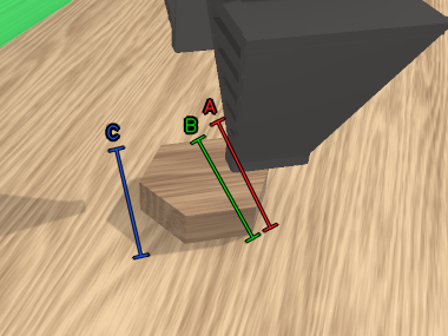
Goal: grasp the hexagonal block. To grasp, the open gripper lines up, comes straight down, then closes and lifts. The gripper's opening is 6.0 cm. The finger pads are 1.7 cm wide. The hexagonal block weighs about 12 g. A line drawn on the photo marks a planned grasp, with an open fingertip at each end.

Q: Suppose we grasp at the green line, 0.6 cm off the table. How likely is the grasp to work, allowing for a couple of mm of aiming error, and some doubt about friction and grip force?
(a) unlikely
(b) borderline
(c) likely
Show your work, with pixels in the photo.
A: Open fingertips: (197, 139) and (252, 237)
Way in: clear.
The fingers overlap it by 0.7 cm from their tips.
Width at the pads: 4.2 cm
Once gripped, the pads press on it head-on.
Weight: about 12 g
Center of mass: (204, 187), 0.7 cm horizontally from the middle of where it's gripped
The pads can hold that.
Answer: c
